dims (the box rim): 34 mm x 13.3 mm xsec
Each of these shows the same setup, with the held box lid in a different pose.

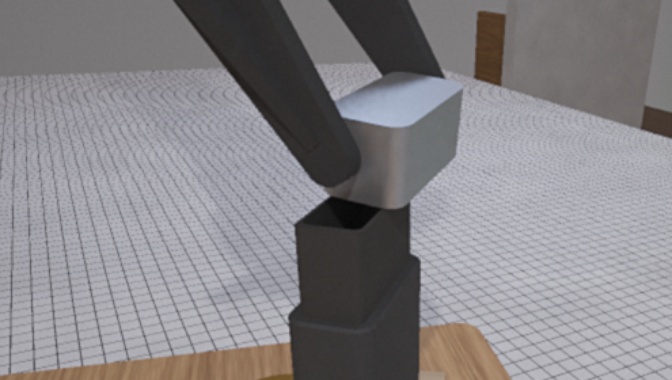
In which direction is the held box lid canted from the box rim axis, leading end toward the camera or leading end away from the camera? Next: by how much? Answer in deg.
6° away
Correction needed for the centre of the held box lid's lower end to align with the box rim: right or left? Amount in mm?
7.8 mm left
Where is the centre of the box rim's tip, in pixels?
(358, 201)
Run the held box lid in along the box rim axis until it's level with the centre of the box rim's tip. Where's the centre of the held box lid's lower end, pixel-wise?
(395, 180)

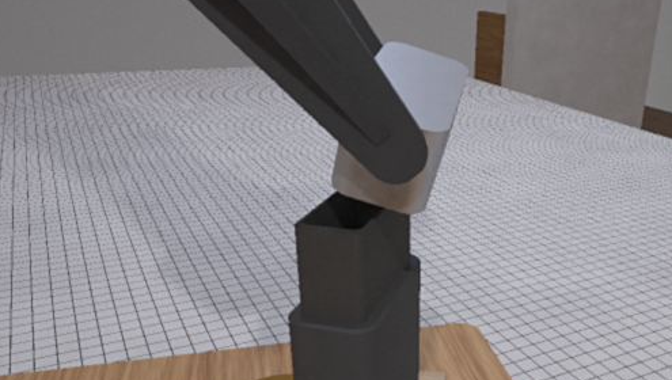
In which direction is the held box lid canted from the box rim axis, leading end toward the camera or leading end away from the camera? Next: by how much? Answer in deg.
12° away
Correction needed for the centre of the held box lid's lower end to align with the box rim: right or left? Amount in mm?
7.5 mm left
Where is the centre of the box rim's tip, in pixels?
(358, 201)
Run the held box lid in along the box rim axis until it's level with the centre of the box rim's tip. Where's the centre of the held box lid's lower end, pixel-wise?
(395, 196)

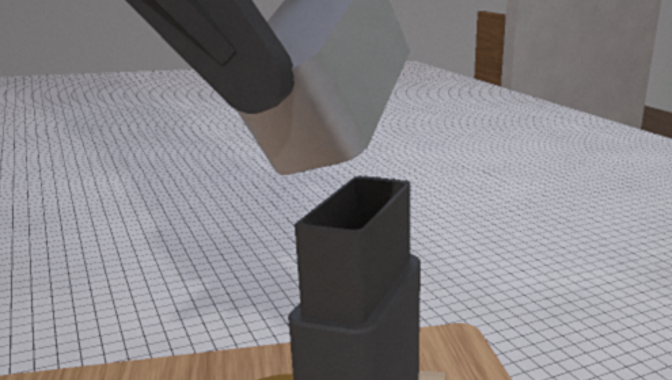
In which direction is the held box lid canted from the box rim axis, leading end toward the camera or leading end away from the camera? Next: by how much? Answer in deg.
13° away
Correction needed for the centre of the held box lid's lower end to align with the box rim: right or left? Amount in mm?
1.3 mm right
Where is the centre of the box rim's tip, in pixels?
(358, 201)
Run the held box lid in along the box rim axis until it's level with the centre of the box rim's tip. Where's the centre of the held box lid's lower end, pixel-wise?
(351, 211)

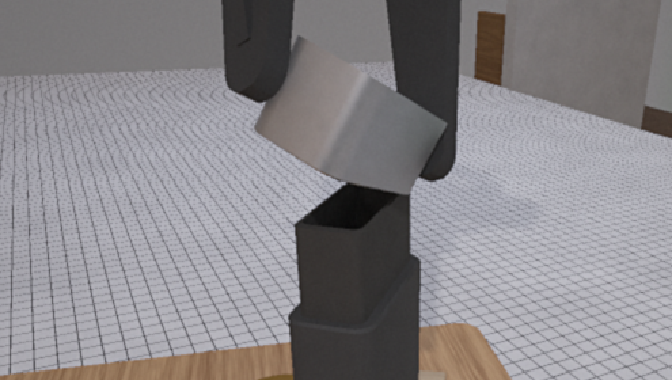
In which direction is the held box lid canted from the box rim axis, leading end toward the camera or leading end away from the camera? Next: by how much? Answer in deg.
9° toward
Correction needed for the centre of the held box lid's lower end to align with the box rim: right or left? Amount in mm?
3.2 mm right
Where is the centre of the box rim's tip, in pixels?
(358, 201)
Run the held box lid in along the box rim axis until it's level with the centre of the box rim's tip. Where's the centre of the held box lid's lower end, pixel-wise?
(341, 212)

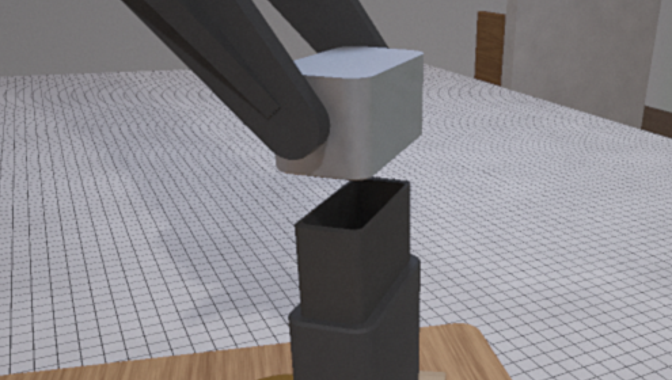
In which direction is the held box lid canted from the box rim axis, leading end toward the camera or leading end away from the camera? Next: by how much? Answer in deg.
0°
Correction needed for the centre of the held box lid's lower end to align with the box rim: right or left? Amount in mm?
0.0 mm
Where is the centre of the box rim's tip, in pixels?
(358, 201)
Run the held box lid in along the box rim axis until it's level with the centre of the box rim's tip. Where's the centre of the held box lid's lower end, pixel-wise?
(358, 201)

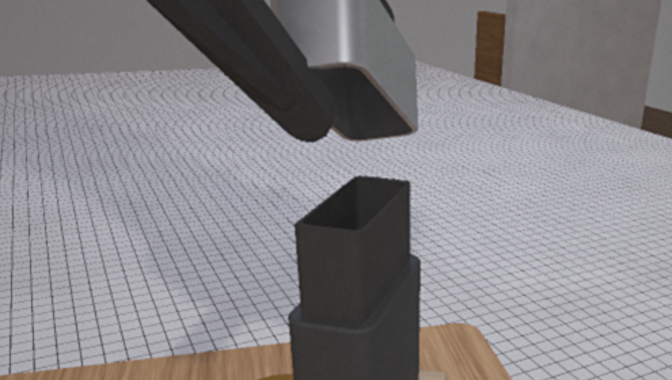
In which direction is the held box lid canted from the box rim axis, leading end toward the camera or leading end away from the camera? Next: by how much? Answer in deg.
33° toward
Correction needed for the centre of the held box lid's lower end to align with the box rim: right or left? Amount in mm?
0.4 mm right
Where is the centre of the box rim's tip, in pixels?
(358, 201)
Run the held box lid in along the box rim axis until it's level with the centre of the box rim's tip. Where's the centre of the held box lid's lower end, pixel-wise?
(355, 192)

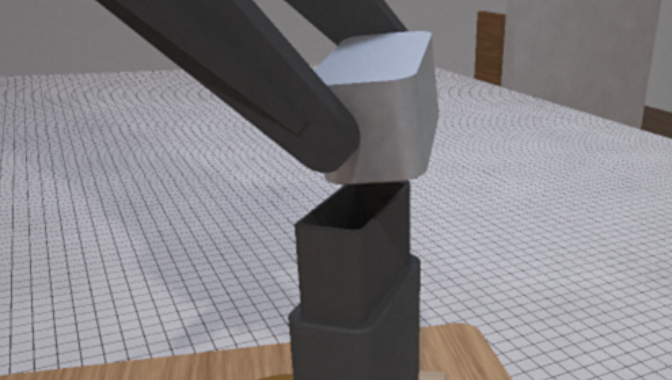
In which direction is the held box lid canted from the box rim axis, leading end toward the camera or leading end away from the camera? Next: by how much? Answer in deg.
4° away
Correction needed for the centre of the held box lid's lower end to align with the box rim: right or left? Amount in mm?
6.0 mm left
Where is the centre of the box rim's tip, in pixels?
(358, 201)
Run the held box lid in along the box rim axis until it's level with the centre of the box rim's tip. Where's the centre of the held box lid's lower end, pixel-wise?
(388, 204)
